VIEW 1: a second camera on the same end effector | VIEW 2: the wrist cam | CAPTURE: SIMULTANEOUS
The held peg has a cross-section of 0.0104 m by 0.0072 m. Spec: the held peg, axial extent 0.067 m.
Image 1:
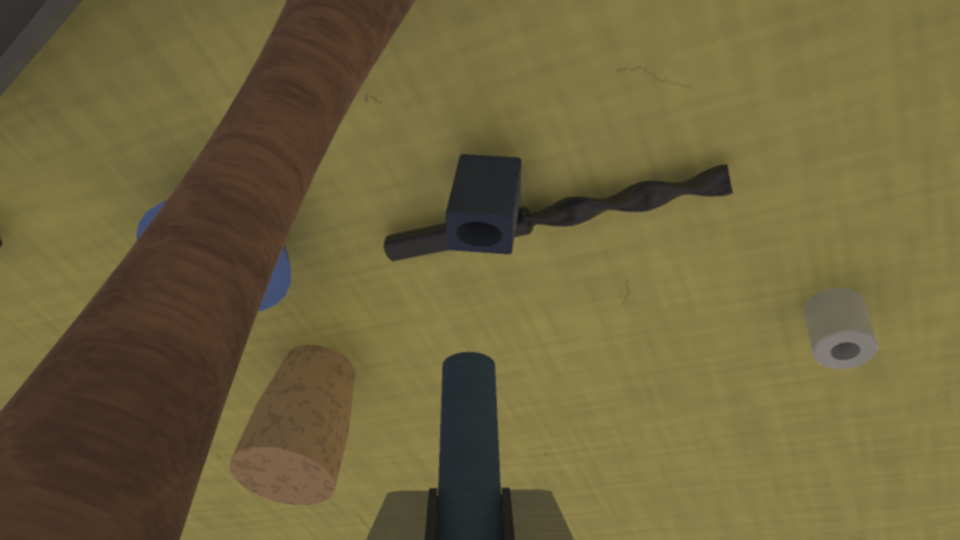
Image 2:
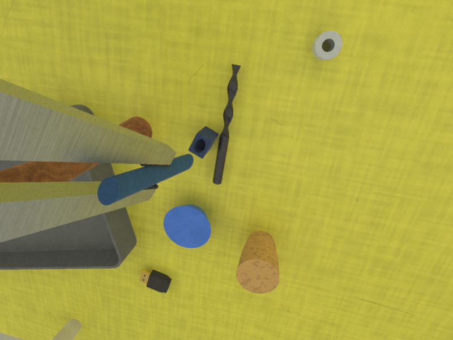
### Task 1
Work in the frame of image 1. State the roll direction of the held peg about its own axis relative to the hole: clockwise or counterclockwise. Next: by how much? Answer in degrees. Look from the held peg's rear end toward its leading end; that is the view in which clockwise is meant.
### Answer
Clockwise, 1°
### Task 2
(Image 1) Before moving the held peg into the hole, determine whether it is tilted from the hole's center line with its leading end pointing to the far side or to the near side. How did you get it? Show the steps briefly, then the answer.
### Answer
Leading end at (468, 365)
30 mm back along its center line: (469, 489)
If it were straight, that would be at (444, 503)
The difference has a component of 15.2 px to the near side
At about 3.05 px/mm, that's 15.2 / 3.05 = 5.0 mm
Its rear end leans asin(5.0 / 30) = 10° that way, so its leading end points to the far side
Final answer: Far side
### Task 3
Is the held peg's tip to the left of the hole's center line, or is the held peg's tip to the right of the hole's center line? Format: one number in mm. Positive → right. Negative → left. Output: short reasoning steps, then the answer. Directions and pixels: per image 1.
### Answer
Leading end at (468, 365), hole at (479, 234)
Gap along the axis ≈ 36.6 mm
Pushed straight in, it lands at (490, 241)
Its miss has a component of 12.6 px right
Scale that way ≈ 4.38 px/mm
Offset = 12.6 / 4.38 = 2.9 mm
Final answer: 2.9
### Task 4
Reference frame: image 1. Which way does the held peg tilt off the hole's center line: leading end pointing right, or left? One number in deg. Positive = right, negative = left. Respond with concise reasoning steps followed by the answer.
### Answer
Leading end at (468, 365)
30 mm back along its center line: (469, 489)
If it were straight, that would be at (444, 503)
The difference has a component of 21.5 px right
At about 6.0 px/mm, that's 21.5 / 6.0 = 3.6 mm
Its rear end leans asin(3.6 / 30) = 7° that way, so its leading end points left
Final answer: -7
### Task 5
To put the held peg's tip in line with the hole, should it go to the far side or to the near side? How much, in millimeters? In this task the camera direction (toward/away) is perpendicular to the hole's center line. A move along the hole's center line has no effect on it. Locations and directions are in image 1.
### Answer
Near side, 1.4 mm
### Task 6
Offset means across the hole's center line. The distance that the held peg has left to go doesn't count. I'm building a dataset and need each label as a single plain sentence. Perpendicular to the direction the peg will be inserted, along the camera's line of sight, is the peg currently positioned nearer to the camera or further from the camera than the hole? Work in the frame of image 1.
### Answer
It is positioned further from the camera.
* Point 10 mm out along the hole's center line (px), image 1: (473, 264)
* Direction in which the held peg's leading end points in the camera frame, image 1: [-0.02, -0.58, 0.81]
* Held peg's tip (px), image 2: (186, 162)
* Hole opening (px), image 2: (199, 146)
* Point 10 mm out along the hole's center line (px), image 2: (195, 150)
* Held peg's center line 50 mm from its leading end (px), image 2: (137, 180)
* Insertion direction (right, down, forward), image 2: [0.18, -0.36, 0.91]
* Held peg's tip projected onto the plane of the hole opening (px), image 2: (203, 144)
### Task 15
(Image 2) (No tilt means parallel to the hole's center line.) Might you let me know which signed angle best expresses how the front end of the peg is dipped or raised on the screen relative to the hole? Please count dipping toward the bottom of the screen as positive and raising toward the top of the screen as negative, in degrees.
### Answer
+11°
